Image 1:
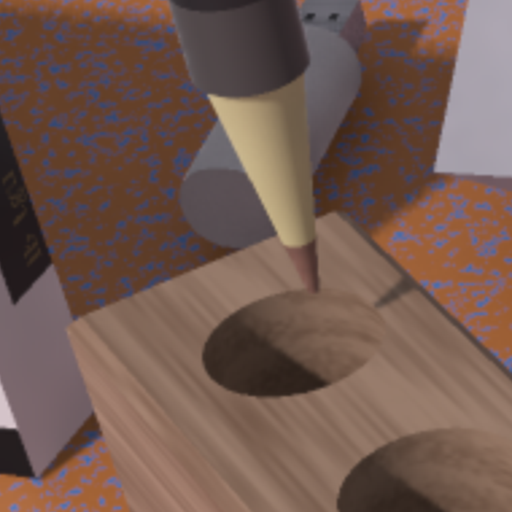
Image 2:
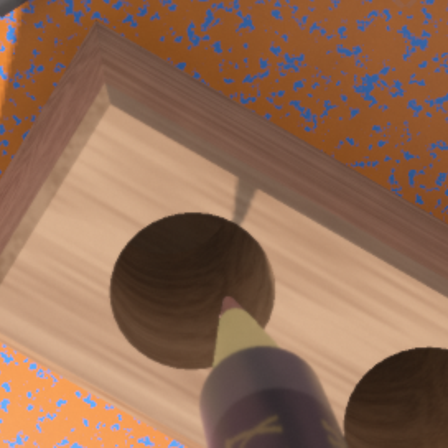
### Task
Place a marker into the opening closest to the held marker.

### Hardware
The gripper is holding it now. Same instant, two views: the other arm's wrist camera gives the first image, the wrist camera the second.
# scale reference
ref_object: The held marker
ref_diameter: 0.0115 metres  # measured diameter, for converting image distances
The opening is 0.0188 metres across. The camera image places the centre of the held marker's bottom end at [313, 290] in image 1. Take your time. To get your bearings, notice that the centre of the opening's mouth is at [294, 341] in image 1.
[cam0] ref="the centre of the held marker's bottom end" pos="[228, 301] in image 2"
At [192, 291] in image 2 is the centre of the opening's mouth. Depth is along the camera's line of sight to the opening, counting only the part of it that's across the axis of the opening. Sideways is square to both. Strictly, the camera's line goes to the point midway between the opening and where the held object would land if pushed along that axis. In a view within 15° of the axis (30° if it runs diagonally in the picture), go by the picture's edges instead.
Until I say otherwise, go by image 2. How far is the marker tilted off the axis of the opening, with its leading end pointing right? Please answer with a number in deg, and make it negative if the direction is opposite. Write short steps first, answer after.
Leading end at [228, 301]
30 mm back along its center line: [266, 418]
If it were straight, that would be at [264, 416]
The difference has a component of 1.3 px right
At about 11.14 px/mm, that's 1.3 / 11.14 = 0.1 mm
Its rear end leans asin(0.1 / 30) = 0° that way
Answer: 0
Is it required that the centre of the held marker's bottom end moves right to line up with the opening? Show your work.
Leading end at [228, 301], opening at [192, 291]
Gap along the axis ≈ 6.4 mm
Pushed straight in, it lands at [221, 281]
Its miss has a component of 31.3 px right
Scale that way ≈ 8.84 px/mm
Offset = 31.3 / 8.84 = 3.5 mm
Answer: no
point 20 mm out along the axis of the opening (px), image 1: [247, 181]
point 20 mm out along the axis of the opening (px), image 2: [209, 359]
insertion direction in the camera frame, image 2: [0.03, -0.19, 0.98]
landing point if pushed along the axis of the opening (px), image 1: [327, 340]
